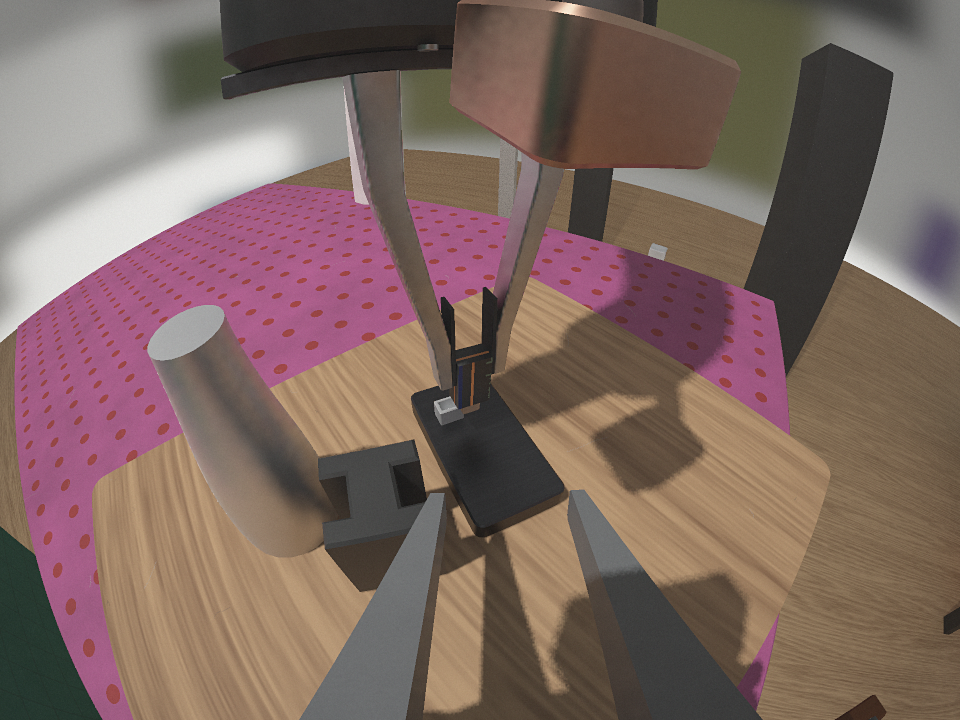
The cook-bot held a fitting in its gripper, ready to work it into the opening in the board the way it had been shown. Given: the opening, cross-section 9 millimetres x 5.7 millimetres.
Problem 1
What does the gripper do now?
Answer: Shift the fitting 9.2 mm left and 7.6 mm away from the camera. Then push it straight in.
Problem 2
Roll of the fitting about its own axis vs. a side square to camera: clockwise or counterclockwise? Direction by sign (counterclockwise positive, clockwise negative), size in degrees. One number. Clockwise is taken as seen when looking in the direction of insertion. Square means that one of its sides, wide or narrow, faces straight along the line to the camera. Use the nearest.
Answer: 26
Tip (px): [468, 409]
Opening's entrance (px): [448, 403]
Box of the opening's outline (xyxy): [437, 396, 459, 410]
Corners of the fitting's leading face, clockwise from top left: [459, 408], [473, 403], [477, 409], [463, 414]
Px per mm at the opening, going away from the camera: 1.5
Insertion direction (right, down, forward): [-0.01, 0.76, 0.65]
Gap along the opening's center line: 3.9 mm
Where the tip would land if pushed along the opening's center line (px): [468, 414]
